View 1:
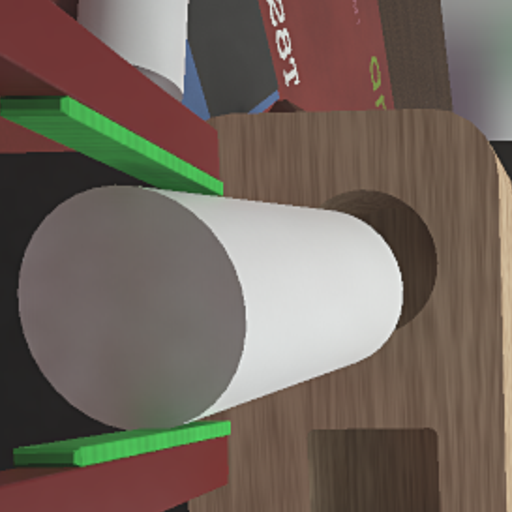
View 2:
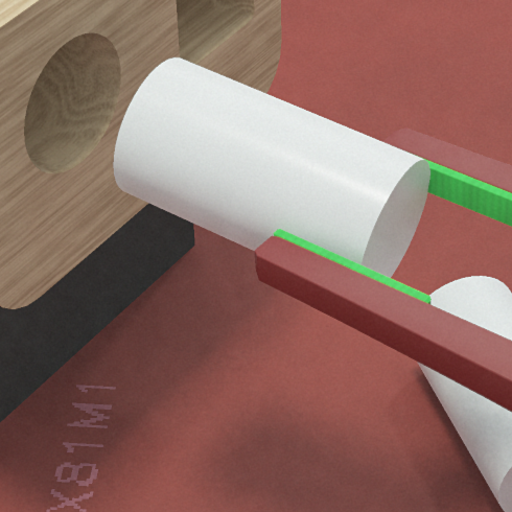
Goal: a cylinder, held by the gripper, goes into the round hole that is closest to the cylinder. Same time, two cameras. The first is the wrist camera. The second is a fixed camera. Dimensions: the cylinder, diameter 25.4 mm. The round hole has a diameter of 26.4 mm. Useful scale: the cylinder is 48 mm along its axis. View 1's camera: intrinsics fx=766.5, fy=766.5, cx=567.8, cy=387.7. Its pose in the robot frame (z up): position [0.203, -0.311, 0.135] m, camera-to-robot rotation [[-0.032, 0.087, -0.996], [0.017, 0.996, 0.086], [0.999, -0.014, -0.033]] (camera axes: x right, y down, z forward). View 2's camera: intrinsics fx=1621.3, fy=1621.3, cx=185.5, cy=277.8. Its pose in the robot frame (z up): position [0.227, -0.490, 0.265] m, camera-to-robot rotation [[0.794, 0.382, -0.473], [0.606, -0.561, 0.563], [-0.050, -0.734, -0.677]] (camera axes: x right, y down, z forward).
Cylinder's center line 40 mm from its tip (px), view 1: (176, 306)
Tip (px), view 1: (328, 289)
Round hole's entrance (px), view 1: (365, 263)
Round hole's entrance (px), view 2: (73, 104)

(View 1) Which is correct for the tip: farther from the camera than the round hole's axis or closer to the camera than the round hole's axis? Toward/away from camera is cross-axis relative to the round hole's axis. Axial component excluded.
Farther

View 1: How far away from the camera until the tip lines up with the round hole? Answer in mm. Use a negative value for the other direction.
-1

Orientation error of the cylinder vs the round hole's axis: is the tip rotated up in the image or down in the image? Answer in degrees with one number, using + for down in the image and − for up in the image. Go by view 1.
-6

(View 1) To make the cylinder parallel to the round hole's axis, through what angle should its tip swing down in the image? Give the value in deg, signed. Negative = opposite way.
+6
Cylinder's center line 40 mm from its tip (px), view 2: (354, 213)
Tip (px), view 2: (153, 125)
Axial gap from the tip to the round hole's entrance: 14 mm

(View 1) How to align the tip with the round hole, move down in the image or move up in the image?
Up
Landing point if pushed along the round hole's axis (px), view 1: (354, 292)
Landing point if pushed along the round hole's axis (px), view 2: (93, 99)
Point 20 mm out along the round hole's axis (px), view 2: (162, 142)

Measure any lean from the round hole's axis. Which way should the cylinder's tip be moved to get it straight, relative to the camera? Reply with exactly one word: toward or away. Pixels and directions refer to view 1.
away

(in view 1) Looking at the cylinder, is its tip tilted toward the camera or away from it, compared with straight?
toward
